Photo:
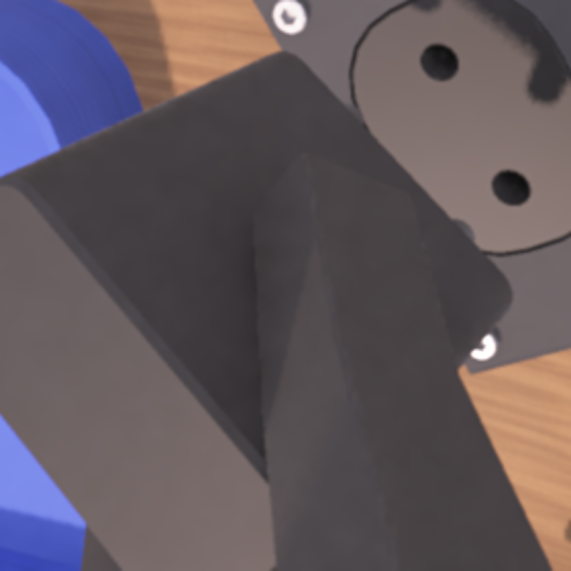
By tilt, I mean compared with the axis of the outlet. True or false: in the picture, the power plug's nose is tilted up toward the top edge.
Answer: False

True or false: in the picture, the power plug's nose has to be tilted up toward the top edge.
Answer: True

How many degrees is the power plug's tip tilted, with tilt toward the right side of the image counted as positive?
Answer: 4°

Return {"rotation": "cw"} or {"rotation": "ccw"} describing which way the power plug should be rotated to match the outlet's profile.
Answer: {"rotation": "cw"}

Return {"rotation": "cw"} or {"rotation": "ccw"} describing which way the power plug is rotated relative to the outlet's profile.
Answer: {"rotation": "ccw"}

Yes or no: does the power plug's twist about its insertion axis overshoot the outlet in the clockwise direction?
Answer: No

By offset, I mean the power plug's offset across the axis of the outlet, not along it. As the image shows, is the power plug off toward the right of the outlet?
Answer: No
